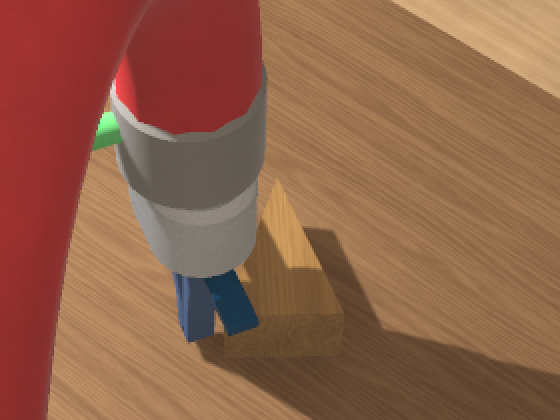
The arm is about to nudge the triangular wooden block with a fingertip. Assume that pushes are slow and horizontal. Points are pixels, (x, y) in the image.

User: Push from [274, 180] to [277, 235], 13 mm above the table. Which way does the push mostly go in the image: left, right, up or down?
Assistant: down

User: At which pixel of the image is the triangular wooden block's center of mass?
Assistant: [280, 289]

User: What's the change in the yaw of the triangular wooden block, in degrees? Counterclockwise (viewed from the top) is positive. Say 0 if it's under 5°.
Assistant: 0
